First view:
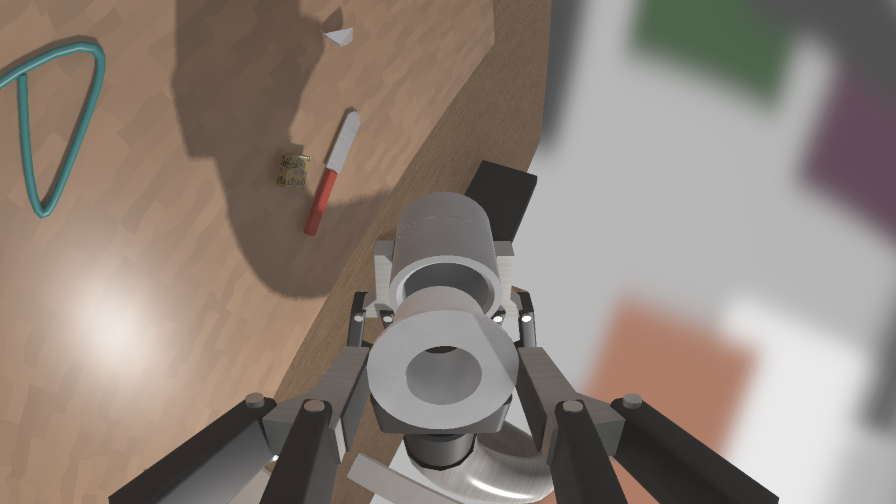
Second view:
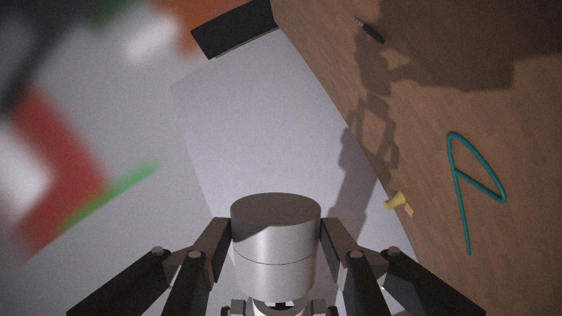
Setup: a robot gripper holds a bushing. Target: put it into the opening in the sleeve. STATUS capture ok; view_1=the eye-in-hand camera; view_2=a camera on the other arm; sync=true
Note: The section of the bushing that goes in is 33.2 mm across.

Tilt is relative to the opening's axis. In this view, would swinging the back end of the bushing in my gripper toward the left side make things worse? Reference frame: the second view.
Yes

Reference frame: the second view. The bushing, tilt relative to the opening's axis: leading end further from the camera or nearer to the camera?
Nearer

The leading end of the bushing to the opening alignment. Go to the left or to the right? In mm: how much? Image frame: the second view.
Left, 3 mm
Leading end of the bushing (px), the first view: (439, 328)
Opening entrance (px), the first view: (445, 298)
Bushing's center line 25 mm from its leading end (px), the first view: (443, 371)
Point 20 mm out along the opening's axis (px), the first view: (446, 341)
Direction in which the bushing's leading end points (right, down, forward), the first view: [-0.07, -0.33, 0.94]
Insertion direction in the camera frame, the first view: [-0.03, -0.64, 0.77]
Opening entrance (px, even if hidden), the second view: (275, 275)
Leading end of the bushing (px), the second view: (280, 293)
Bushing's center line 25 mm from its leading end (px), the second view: (278, 308)
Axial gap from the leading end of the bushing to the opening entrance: 14 mm
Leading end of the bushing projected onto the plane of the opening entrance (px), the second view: (280, 276)
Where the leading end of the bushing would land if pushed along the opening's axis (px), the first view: (438, 298)

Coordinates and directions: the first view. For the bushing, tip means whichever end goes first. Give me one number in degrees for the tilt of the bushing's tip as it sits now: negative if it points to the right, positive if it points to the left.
+3°

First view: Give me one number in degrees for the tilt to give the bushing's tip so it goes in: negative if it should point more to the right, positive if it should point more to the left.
-3°
